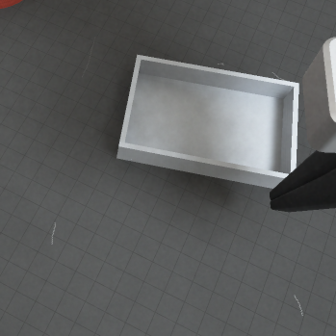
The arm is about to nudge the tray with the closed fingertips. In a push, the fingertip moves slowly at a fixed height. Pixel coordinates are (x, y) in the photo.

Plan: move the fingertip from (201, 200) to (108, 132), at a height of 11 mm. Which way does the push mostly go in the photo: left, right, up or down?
left

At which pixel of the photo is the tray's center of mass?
(206, 123)

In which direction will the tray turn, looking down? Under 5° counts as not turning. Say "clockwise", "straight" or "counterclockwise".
clockwise
